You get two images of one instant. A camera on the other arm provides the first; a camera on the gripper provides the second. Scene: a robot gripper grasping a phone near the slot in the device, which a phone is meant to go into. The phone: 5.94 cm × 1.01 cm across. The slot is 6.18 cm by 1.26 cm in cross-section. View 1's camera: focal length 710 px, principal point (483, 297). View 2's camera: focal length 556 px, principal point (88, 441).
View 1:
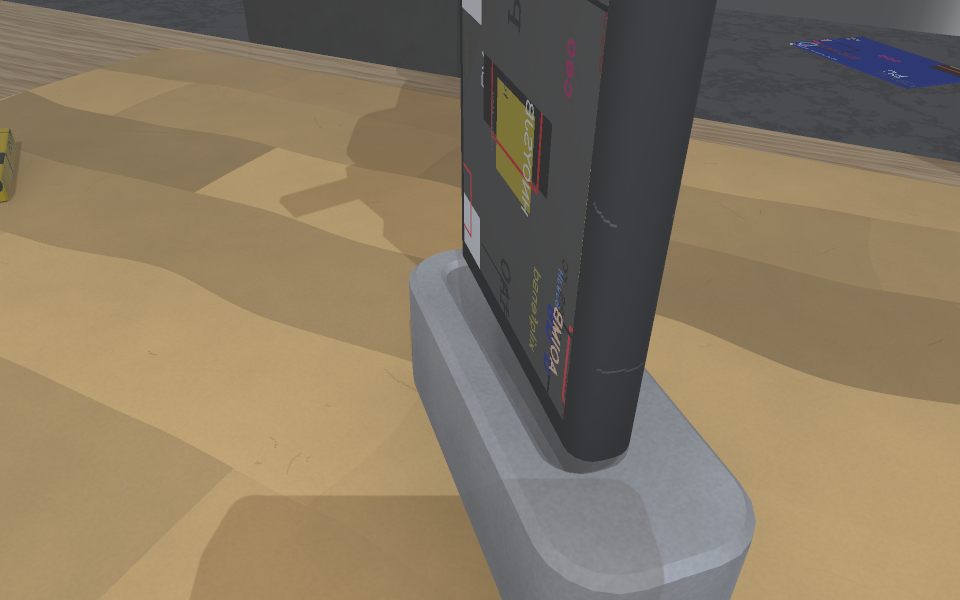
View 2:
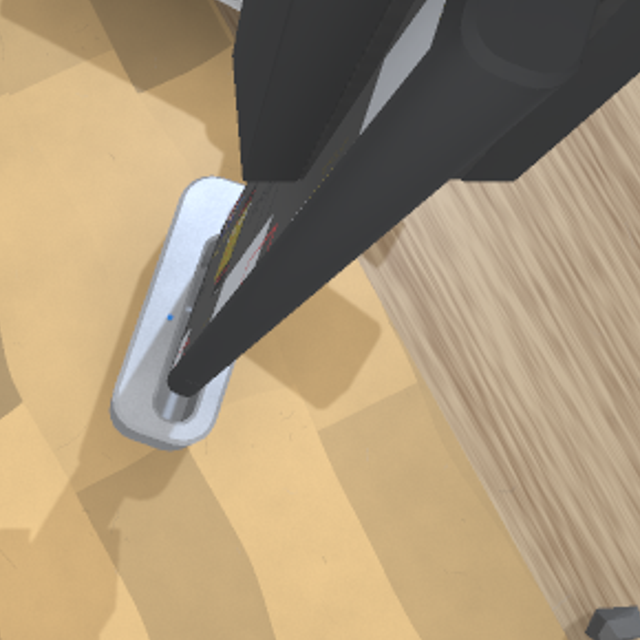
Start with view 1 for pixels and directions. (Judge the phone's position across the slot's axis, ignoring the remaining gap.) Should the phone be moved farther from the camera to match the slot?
Yes
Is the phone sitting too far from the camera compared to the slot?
No
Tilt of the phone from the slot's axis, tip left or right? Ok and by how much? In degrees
0.5° right
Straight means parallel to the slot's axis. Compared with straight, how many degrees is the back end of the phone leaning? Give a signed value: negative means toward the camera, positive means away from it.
-3.0°
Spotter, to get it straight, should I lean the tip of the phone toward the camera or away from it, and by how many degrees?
Toward the camera, 3.0°
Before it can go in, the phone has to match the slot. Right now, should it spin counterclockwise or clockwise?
counterclockwise
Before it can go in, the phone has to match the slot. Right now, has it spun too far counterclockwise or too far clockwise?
clockwise
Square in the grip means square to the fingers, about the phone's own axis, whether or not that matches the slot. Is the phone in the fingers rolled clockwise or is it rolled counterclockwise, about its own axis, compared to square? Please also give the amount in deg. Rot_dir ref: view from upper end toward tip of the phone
20.5° clockwise
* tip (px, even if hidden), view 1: (532, 333)
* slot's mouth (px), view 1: (520, 344)
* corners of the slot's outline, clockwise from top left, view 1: (440, 265), (495, 256), (633, 454), (558, 474)
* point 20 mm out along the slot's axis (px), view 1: (526, 250)
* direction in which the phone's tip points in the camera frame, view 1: [-0.01, 0.80, 0.60]
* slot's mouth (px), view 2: (200, 328)
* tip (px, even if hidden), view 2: (210, 306)
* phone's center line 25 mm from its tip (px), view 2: (235, 273)
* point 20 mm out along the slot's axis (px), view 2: (215, 307)
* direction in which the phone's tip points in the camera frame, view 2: [-0.04, 0.11, 0.99]
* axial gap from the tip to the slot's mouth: 6.2 mm
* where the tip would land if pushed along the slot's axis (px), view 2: (206, 313)
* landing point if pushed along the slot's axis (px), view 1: (530, 361)
